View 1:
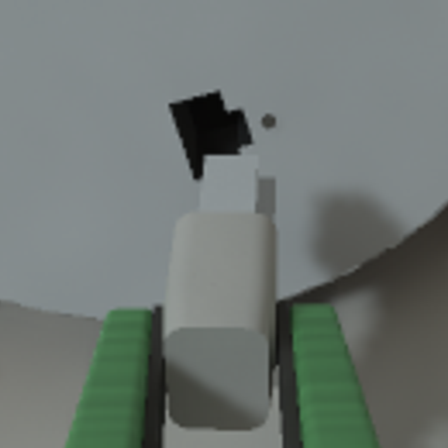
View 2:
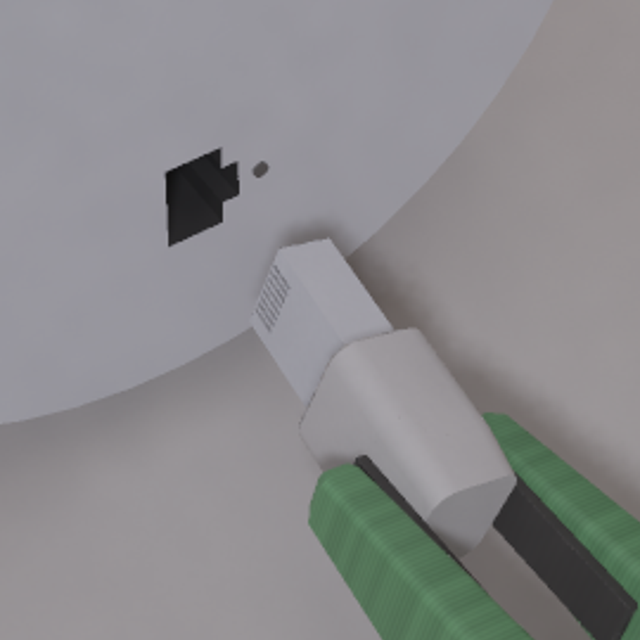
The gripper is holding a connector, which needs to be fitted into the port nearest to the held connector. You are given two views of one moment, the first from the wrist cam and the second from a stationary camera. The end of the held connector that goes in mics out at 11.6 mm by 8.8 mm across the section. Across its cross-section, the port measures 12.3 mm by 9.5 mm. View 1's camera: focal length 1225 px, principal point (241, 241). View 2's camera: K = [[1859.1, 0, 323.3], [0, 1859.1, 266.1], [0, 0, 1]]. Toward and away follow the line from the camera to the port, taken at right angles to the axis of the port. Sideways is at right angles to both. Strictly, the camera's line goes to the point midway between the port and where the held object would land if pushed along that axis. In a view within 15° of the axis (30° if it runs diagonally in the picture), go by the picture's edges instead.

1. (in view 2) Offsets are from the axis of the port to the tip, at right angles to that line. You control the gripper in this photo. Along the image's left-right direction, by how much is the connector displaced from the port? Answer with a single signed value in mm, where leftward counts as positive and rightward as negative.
-2.0 mm
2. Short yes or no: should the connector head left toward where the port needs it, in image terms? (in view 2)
Yes
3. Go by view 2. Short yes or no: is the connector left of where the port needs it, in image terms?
No
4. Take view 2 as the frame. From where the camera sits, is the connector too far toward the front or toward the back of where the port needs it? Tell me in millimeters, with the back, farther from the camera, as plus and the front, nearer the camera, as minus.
+2.9 mm
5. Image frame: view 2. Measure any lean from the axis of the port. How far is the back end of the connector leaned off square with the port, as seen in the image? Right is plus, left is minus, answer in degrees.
-6°
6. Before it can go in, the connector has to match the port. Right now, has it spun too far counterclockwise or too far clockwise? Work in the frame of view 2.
clockwise
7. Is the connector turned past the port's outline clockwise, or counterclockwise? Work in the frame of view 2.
clockwise
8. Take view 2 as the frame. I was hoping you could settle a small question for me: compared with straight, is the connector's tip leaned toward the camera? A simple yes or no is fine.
Yes
